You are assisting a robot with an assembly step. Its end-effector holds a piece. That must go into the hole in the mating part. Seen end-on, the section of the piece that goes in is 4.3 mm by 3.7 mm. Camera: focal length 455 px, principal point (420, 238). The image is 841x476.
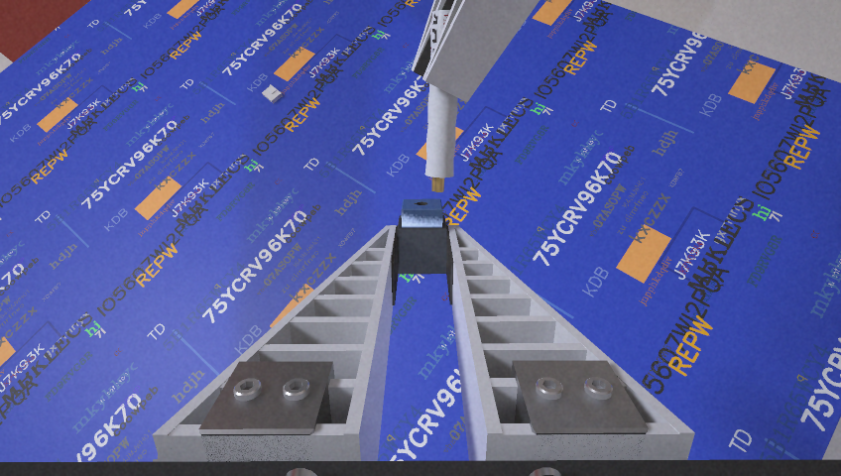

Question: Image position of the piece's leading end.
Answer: (438, 191)
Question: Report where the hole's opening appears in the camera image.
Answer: (421, 203)
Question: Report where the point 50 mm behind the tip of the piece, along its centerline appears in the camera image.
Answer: (446, 34)
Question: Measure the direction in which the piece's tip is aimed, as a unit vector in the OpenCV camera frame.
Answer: [-0.04, 0.95, 0.31]
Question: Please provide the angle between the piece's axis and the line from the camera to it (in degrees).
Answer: 78 degrees
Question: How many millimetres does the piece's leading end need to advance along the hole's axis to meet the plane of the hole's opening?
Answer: 5.2 mm
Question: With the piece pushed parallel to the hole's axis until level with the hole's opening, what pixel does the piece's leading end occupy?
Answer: (438, 205)
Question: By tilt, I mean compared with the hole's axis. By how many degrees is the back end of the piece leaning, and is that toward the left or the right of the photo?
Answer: 2°, toward the right.
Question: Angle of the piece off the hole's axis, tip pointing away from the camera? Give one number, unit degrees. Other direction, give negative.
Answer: -2
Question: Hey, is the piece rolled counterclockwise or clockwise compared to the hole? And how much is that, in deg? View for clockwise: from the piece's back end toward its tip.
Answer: Hard to tell from this view: probably between 29 degrees clockwise and 9 degrees counterclockwise. I'd look again from closer, or from another side.
